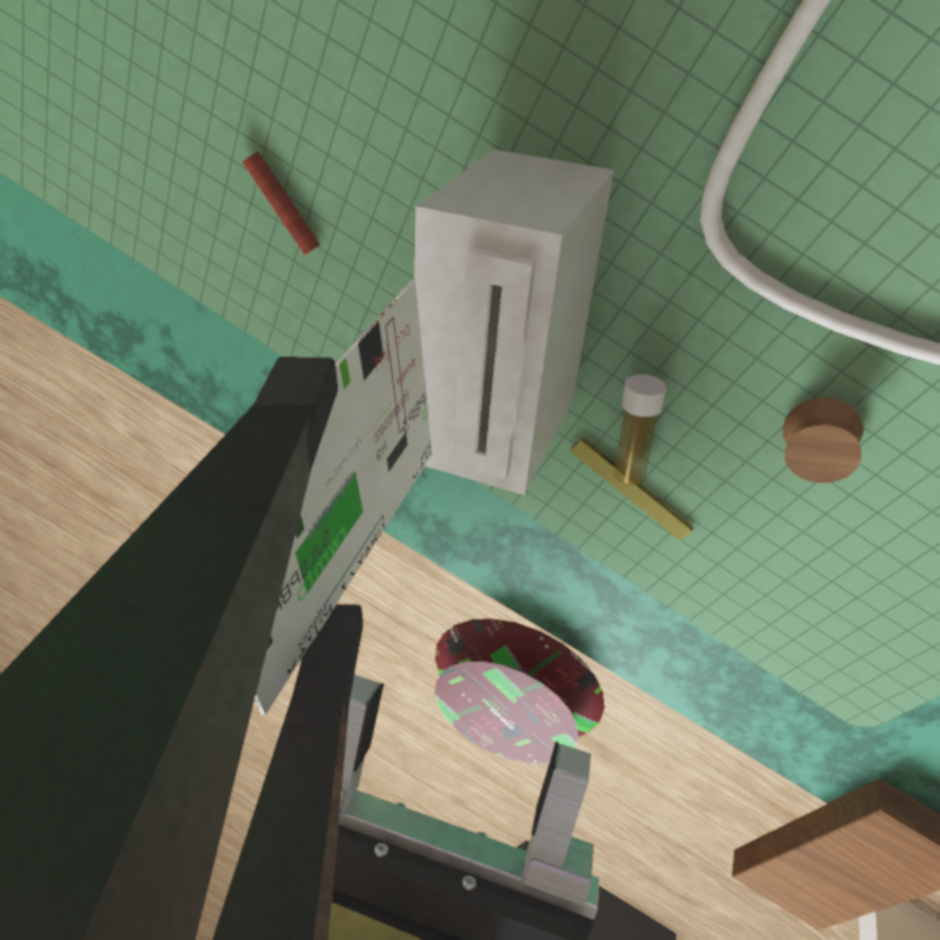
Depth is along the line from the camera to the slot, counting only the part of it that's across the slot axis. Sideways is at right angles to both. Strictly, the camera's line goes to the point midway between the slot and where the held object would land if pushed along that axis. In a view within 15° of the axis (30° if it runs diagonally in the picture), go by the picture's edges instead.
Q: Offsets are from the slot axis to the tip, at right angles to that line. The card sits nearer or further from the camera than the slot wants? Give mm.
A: Nearer, 4 mm.

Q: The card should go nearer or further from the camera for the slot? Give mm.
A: Further, 4 mm.

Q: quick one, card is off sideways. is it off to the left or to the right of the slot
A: to the left

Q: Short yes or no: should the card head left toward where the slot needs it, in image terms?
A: No

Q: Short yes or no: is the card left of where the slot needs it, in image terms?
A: Yes

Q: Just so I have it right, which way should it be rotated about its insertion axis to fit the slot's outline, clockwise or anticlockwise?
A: Clockwise

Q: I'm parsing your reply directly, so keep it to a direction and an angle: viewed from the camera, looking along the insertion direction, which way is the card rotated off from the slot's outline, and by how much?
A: counterclockwise 4°

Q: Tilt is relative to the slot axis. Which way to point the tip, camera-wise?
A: Away from the camera.

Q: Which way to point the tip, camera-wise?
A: Away from the camera.

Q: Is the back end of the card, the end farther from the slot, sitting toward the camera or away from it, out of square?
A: Away from it
